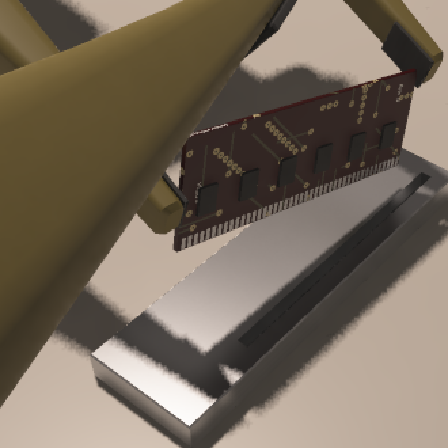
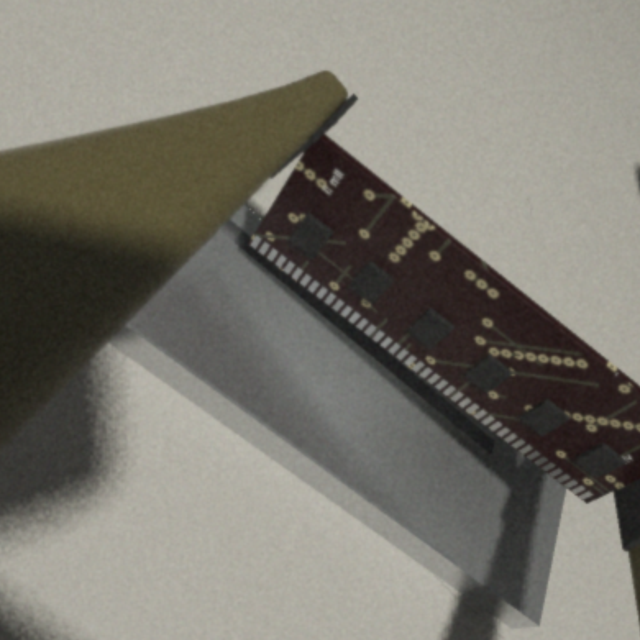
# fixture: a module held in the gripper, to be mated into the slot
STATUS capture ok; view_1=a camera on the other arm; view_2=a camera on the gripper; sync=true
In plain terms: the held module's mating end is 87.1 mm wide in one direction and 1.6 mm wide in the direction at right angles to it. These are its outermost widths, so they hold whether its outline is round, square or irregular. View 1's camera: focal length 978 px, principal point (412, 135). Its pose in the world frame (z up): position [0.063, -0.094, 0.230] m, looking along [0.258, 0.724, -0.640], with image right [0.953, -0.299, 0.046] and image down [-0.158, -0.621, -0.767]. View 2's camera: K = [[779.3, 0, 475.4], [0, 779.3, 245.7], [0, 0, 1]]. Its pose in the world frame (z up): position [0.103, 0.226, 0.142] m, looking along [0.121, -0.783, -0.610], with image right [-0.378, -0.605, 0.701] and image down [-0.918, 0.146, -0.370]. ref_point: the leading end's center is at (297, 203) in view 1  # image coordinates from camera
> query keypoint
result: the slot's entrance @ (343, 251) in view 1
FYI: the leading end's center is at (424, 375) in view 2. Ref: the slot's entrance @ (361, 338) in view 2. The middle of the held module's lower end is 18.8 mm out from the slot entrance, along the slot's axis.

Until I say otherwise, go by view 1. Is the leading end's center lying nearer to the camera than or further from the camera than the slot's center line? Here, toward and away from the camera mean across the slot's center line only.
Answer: Further

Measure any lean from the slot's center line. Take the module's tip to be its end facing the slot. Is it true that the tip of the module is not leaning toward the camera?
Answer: No

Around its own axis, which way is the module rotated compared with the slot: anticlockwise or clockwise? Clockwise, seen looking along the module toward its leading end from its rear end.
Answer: Clockwise

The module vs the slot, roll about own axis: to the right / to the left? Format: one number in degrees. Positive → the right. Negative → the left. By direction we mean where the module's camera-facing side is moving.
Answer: -7.8
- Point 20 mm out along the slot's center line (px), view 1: (343, 204)
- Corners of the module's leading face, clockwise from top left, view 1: (179, 247), (389, 165), (393, 167), (183, 250)
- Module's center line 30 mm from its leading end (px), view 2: (504, 306)
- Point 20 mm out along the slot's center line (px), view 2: (420, 310)
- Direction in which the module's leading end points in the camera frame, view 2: [-0.52, 0.52, 0.68]
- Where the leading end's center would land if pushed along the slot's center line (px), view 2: (366, 398)
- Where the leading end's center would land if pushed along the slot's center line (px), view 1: (299, 247)
